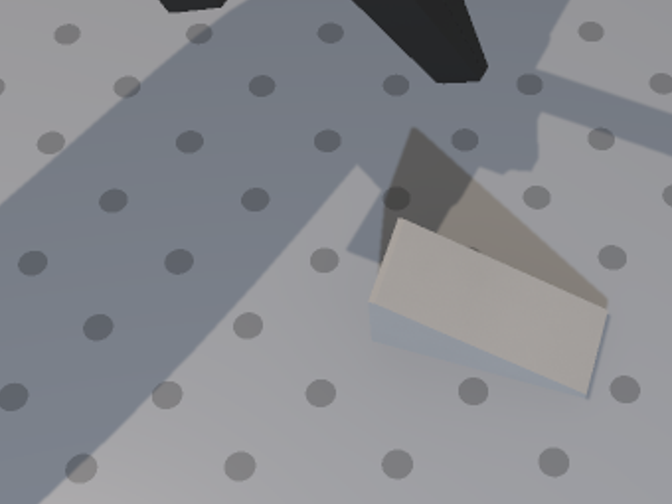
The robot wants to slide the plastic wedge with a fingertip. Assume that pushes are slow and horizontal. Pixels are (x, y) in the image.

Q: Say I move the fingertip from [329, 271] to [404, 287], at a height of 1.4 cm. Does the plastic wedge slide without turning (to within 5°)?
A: Yes
